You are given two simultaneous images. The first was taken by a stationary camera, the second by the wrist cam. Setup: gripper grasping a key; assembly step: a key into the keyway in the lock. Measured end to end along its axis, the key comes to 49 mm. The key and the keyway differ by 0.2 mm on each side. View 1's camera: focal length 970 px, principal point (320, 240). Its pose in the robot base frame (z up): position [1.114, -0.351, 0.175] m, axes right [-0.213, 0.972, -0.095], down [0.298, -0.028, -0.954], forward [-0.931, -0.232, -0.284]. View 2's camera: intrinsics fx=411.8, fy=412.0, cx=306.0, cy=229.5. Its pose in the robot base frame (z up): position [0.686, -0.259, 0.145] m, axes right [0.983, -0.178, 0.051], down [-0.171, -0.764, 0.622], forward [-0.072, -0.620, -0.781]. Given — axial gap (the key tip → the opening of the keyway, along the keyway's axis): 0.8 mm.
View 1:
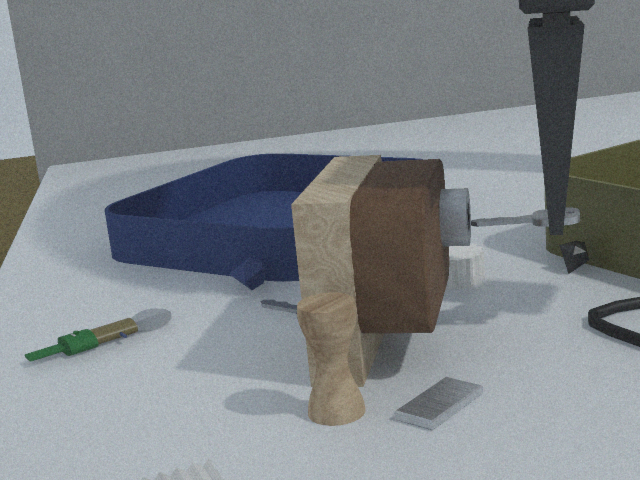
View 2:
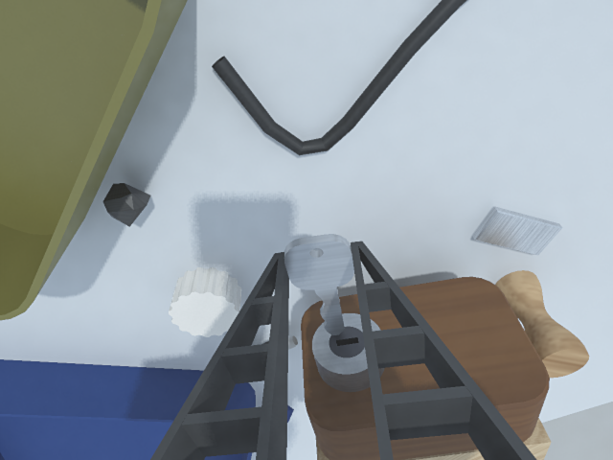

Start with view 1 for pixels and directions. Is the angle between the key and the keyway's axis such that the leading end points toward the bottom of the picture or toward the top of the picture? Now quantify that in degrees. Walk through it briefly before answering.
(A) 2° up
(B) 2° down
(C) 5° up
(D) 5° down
Leading end at (471, 223)
30 mm back along its center line: (537, 218)
If it were straight, that would be at (537, 220)
The difference has a component of 2.7 px toward the top of the picture
At about 2.2 px/mm, that's 2.7 / 2.2 = 1.2 mm
Its back end leans asin(1.2 / 30) = 2° that way, so its leading end points toward the bottom of the picture
So: B
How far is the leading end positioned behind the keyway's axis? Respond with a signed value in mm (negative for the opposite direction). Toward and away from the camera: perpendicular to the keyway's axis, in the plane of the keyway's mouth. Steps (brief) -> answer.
View 1: leading end at (471, 223), keyway at (468, 216)
View 2: leading end at (335, 332), keyway at (347, 341)
Let g be the gap along the axis, d the offset away from view 1's camera, and s the offset downward in view 1
s ≈ 2.9 mm
In view 1 it looks 1.1 mm out along the axis: 1.0 g + 0.08 d = 1.1
In view 2 it looks -3.8 mm across the axis (right is positive): -0.95 d + 0.31 s = -3.8
Solving: g = 0.7 mm, d = 4.9 mm
So: 4.9
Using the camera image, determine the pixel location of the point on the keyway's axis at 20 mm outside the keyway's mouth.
(513, 215)
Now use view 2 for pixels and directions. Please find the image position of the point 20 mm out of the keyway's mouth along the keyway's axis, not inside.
(340, 306)
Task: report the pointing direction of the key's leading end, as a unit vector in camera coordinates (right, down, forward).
[0.17, 0.74, 0.65]
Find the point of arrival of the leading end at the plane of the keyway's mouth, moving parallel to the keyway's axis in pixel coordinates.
(335, 334)
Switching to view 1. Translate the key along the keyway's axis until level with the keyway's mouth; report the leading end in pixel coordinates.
(469, 223)
